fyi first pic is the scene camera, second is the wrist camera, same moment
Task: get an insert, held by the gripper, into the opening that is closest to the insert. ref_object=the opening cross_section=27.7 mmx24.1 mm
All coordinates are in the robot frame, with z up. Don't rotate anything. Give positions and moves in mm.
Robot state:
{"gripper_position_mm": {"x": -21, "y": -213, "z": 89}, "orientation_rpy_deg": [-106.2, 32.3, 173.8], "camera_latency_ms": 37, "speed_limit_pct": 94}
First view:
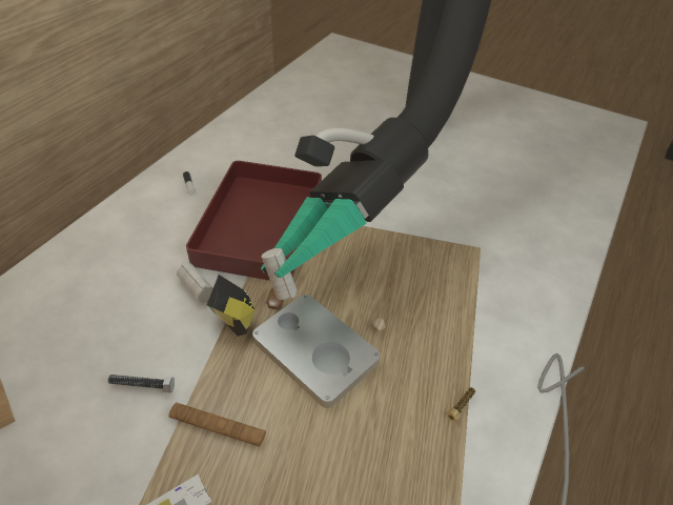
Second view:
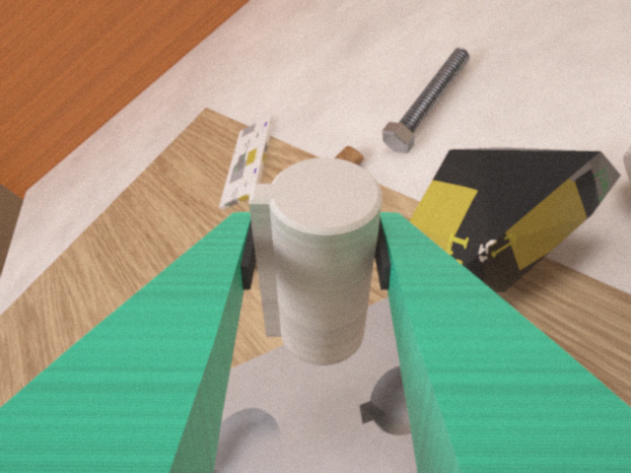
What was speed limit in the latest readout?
94%
